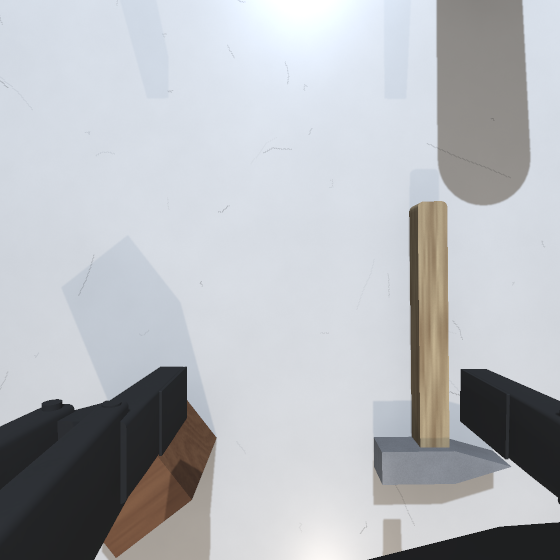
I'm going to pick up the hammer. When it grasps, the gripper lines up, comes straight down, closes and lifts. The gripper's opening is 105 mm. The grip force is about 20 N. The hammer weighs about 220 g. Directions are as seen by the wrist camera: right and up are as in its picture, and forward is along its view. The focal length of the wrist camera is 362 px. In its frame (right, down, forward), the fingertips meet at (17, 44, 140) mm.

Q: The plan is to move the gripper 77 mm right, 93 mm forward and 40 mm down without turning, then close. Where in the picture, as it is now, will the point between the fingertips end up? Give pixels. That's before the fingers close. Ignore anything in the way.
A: (426, 410)

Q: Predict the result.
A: It's held firmly, and lifts cleanly.
